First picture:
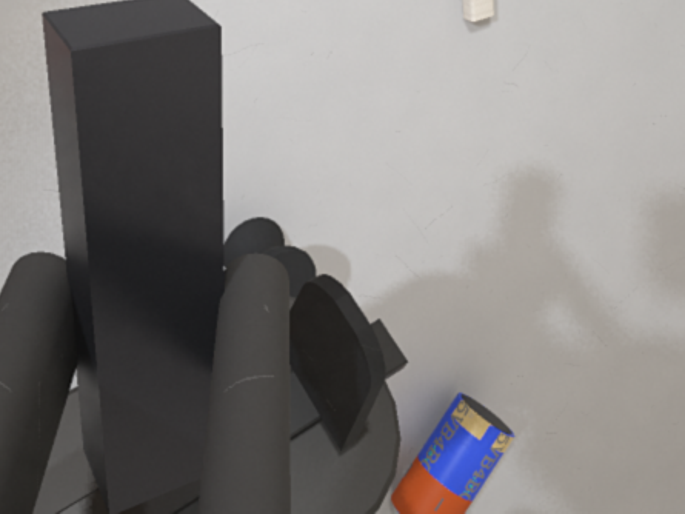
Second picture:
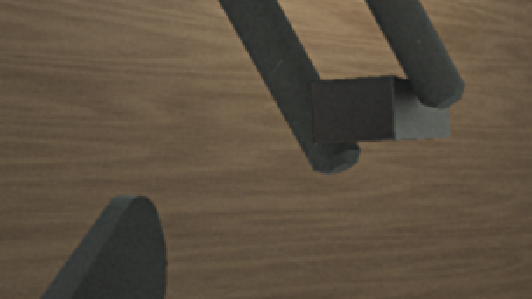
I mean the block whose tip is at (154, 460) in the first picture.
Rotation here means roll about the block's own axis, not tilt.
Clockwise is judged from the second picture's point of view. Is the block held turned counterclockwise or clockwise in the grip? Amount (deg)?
28° clockwise
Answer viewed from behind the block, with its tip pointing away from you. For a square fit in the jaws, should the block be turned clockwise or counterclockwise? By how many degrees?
28° clockwise
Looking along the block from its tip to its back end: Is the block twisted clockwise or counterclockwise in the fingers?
Clockwise
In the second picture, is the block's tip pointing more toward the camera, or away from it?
Toward
